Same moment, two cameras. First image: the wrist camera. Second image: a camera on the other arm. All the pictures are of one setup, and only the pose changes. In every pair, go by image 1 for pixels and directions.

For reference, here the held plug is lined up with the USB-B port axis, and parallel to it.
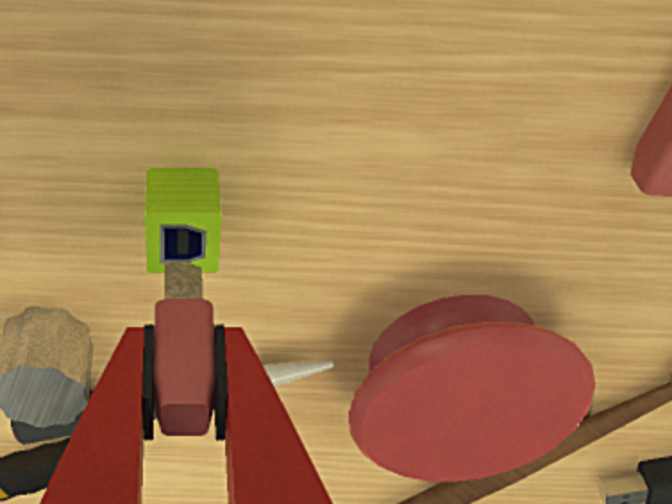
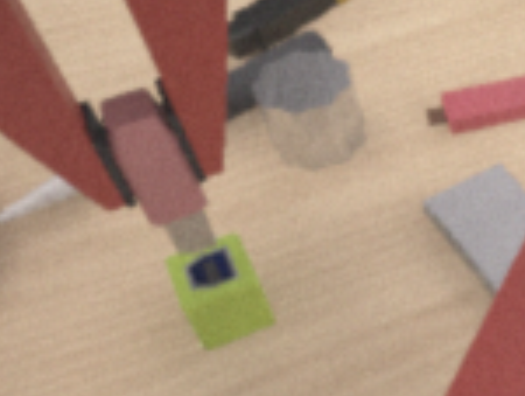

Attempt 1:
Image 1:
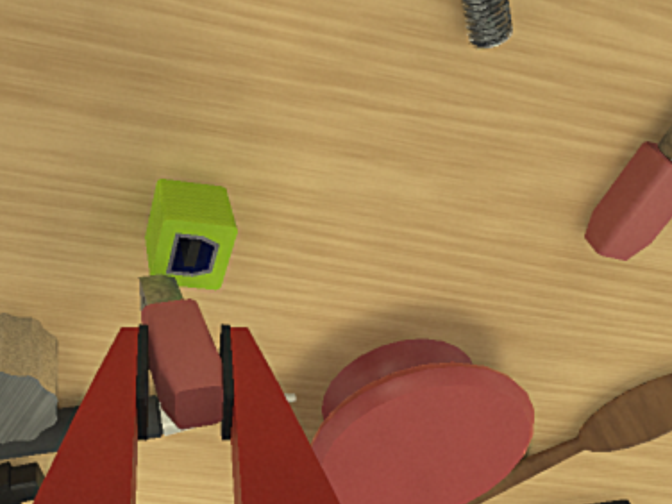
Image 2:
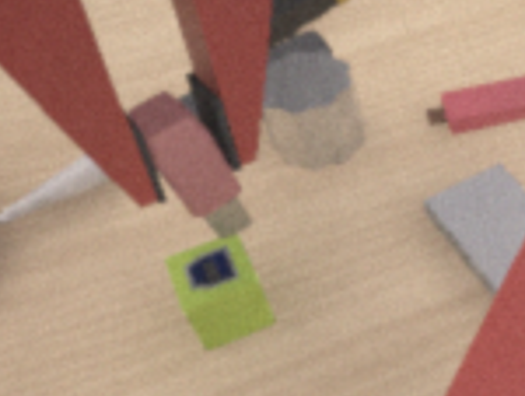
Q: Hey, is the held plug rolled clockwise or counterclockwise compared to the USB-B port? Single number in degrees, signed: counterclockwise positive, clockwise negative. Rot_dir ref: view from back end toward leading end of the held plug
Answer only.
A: 11.8

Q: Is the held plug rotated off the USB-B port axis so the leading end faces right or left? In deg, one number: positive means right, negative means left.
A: -7.0

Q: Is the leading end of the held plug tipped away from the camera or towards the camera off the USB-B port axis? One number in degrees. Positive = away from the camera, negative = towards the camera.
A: 4.0

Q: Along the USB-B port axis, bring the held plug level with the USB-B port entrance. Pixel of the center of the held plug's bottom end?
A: (154, 271)

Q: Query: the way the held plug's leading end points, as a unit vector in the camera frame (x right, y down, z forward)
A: [-0.21, -0.62, 0.76]

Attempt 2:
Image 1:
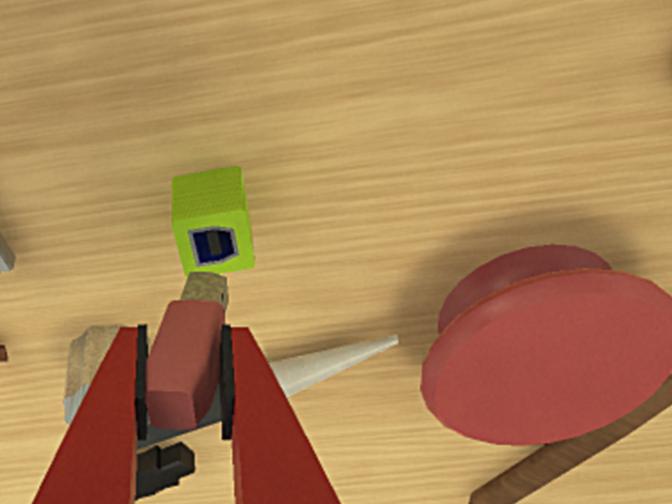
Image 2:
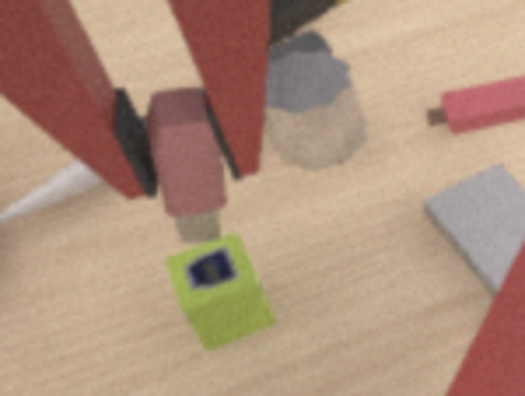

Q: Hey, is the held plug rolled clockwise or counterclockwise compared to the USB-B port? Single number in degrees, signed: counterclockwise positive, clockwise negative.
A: -3.5

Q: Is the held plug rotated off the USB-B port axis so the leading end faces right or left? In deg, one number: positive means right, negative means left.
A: 11.9

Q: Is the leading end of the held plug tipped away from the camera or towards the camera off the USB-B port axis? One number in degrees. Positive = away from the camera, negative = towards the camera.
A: 8.0

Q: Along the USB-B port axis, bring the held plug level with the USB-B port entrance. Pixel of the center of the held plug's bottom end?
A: (208, 248)

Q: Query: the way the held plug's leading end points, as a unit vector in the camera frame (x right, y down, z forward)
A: [0.22, -0.65, 0.73]
